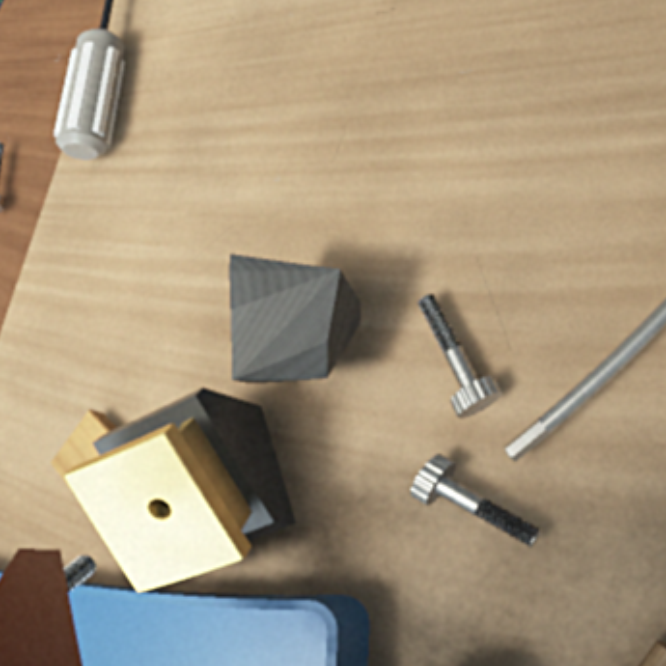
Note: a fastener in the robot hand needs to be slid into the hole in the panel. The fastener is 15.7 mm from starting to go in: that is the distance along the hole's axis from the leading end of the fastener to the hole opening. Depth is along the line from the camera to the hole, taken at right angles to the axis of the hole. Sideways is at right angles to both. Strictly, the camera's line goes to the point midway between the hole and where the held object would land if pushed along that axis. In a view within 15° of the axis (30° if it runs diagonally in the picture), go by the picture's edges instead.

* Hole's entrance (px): (159, 509)
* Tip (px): (87, 563)
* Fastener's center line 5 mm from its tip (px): (76, 571)
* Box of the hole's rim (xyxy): [148, 499, 170, 519]
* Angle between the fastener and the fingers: 29°
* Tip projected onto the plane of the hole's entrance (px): (117, 531)
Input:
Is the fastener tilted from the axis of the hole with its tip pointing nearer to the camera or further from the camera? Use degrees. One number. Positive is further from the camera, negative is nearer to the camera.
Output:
7
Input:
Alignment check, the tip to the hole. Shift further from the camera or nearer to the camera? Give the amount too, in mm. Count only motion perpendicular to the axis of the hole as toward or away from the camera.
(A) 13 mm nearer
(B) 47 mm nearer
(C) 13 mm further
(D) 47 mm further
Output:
A
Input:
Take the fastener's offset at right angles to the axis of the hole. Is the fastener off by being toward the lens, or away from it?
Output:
Away from the lens, 13 mm.
